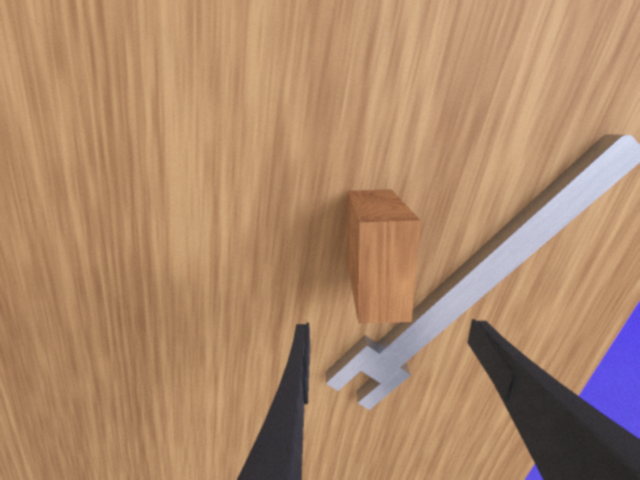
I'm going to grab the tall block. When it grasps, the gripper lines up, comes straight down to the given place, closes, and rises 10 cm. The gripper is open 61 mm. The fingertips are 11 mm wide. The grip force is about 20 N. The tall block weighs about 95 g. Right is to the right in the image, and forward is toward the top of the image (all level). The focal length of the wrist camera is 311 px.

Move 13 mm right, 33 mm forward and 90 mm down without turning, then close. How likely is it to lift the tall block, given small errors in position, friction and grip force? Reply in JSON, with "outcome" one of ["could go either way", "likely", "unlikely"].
{"outcome": "could go either way"}

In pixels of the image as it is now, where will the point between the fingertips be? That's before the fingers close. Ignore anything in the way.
(384, 192)

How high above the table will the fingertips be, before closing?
44 mm
